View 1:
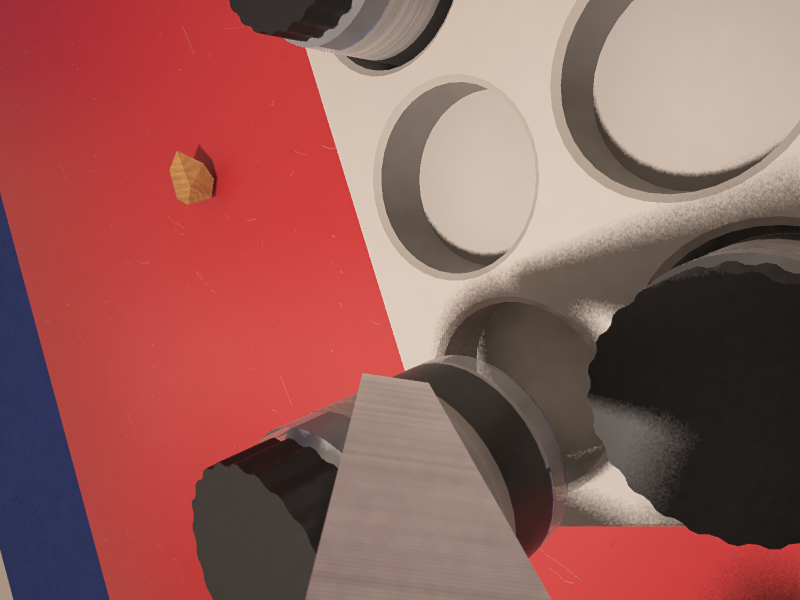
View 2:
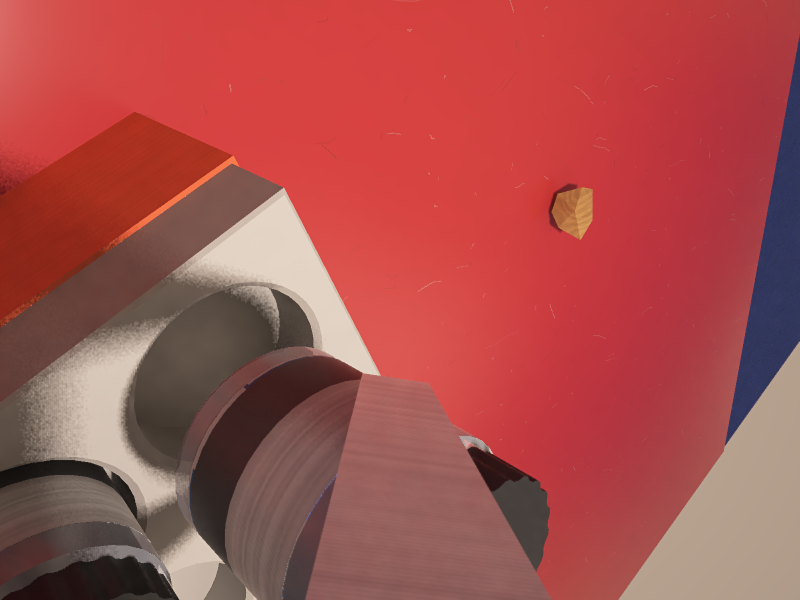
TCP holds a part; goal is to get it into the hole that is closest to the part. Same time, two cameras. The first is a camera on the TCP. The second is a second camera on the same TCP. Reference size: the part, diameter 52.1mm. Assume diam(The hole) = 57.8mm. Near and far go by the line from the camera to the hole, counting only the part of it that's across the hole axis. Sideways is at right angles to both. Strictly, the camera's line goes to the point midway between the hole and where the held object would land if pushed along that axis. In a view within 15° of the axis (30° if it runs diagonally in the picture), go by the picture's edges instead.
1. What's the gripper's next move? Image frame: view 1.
Swing the part's tail end 4.7° to the near side, pivoting on its leading end. Shift the part 7 mm toward the top of the picture and 4 mm to the far side. Then push it straight in.
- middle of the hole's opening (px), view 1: (515, 397)
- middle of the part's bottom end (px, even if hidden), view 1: (478, 451)
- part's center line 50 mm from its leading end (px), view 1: (328, 550)
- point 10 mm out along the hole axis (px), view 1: (498, 407)
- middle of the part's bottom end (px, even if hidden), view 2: (270, 440)
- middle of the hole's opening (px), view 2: (236, 379)
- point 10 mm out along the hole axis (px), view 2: (253, 395)
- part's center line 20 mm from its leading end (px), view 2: (319, 479)
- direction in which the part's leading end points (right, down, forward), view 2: [-0.70, -0.30, 0.64]
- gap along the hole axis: 32 mm
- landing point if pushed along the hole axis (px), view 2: (211, 382)
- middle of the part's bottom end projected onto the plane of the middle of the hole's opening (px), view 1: (538, 412)
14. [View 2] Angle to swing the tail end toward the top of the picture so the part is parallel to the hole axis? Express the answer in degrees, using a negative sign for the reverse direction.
-4.4
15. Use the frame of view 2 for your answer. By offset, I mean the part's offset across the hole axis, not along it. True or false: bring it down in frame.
False
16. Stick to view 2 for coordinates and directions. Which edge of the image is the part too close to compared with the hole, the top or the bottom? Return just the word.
bottom
